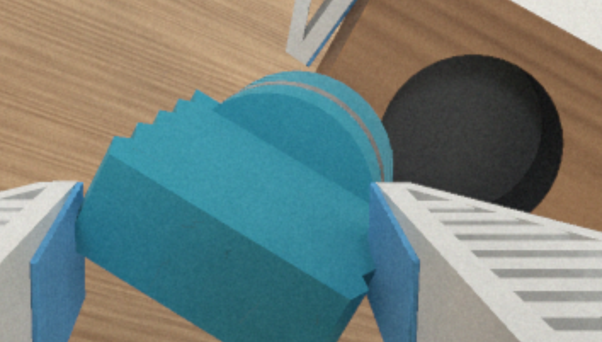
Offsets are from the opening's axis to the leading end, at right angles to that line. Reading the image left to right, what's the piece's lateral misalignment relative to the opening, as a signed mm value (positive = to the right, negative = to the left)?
-28.4 mm
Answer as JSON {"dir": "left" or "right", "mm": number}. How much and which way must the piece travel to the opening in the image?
{"dir": "right", "mm": 28.4}
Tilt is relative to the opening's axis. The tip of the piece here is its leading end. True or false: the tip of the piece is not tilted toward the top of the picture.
False
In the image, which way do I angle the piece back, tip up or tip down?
Tip down
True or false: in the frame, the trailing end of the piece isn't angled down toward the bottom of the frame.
False
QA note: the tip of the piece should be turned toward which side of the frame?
Left
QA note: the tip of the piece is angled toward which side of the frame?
Right
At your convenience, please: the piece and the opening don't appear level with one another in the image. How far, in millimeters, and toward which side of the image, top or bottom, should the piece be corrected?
Toward the bottom, 0.8 mm
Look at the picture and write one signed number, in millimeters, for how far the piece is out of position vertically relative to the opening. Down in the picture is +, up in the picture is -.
-0.8 mm
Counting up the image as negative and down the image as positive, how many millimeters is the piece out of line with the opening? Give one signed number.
-0.8 mm
